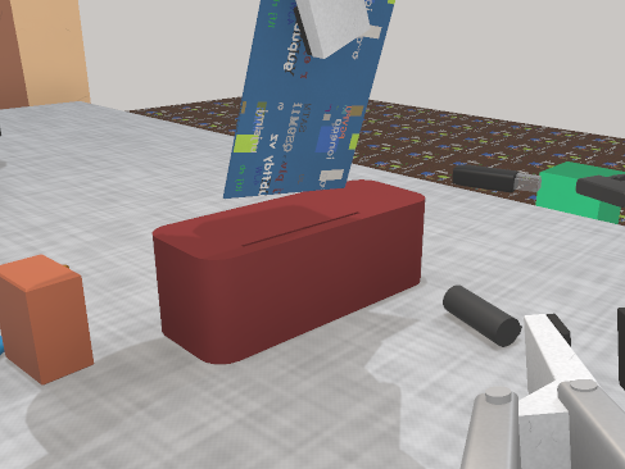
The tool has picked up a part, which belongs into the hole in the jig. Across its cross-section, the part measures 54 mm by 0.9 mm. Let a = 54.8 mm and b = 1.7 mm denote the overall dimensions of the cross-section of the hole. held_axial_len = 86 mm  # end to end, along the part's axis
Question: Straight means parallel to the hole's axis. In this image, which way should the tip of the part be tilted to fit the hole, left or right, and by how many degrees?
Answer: Right, 13 degrees
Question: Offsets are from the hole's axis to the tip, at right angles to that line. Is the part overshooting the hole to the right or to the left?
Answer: left
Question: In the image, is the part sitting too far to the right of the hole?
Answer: No
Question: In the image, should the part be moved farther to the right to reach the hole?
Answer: Yes
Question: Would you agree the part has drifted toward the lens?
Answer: Yes
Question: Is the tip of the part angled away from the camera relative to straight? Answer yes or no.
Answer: yes
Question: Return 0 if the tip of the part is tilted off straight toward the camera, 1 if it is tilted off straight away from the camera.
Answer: 1
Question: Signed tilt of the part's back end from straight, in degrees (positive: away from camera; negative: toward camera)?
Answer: -5°
